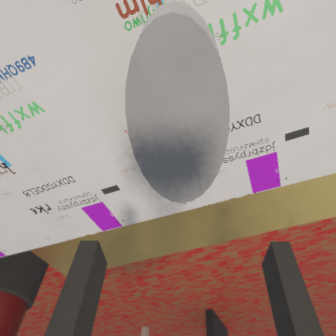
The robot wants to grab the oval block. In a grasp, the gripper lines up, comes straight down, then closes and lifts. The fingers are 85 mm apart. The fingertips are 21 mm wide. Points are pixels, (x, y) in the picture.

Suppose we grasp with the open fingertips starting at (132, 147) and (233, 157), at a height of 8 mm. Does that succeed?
Yes
